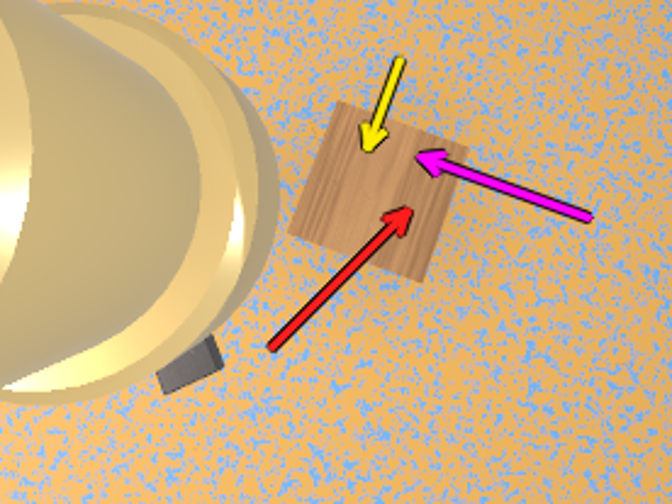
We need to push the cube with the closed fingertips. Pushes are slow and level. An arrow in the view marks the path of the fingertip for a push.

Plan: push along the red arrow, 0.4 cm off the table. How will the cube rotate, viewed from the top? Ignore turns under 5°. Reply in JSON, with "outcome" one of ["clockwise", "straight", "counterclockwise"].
{"outcome": "counterclockwise"}
